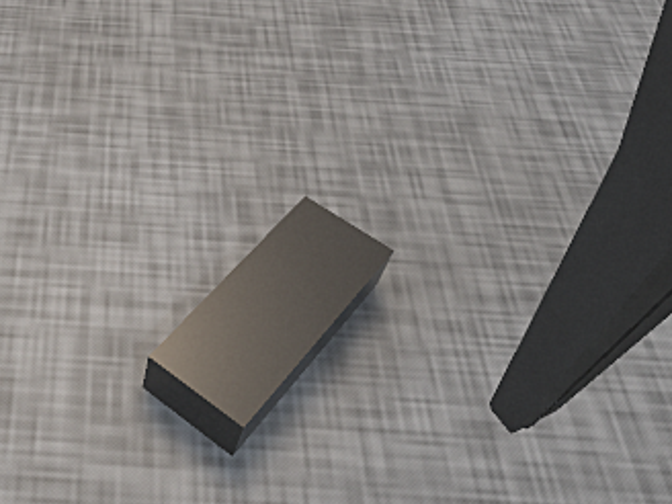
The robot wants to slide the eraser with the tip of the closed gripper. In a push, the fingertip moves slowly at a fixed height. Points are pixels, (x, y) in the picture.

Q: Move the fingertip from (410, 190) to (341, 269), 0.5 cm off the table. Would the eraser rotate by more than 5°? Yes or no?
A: No
